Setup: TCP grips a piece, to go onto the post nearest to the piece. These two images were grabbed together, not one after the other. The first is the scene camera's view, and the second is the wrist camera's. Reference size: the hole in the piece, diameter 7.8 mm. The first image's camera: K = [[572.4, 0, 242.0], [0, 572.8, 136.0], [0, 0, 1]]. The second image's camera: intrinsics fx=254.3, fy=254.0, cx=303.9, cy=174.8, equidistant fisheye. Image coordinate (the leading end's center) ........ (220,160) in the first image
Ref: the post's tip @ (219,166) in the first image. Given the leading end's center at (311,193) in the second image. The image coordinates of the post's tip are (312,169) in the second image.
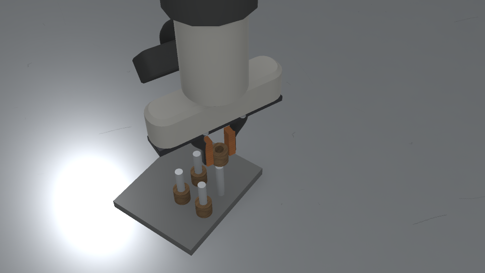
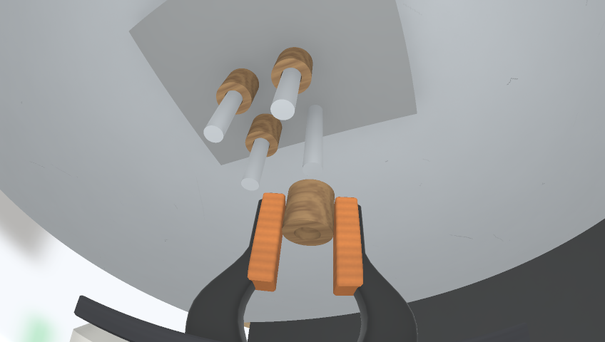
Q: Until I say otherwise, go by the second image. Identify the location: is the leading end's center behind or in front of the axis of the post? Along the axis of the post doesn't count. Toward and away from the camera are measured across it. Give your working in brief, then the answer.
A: The second image: leading end at (311,193), post at (312,169)
The first image: leading end at (220,160), post at (219,166)
Let g be the gap along the axis, d the offset away from the second image's camera, and s the offset to the right in the second image
s ≈ 0.1 mm
In the second image it looks 7.8 mm out along the axis: 0.69 g + 0.72 d = 7.8
In the first image it looks 5.0 mm out along the axis: 0.64 g - 0.67 d + 0.37 s = 5.0
Solving: g = 9.5 mm, d = 1.7 mm
=> behind
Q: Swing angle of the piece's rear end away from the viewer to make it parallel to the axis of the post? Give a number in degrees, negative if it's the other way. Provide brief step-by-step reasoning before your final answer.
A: Leading end at (311,193)
10 mm back along its center line: (308,219)
If it were straight, that would be at (310,219)
The difference has a component of 0.6 px away from the viewer
At about 1.9 px/mm, that's 0.6 / 1.9 = 0.3 mm
Its rear end leans asin(0.3 / 10) = 2° that way, so its leading end points toward the viewer
=> -2
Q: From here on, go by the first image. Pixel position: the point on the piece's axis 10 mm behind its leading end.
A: (219,153)
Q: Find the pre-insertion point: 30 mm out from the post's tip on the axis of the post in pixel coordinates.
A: (218,143)
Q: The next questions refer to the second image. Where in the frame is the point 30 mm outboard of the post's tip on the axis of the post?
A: (308,247)
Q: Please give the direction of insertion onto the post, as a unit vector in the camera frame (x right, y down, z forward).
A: [0.06, -0.71, 0.70]
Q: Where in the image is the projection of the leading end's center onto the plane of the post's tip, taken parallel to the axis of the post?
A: (312,173)
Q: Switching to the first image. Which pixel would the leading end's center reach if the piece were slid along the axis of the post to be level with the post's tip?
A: (220,167)
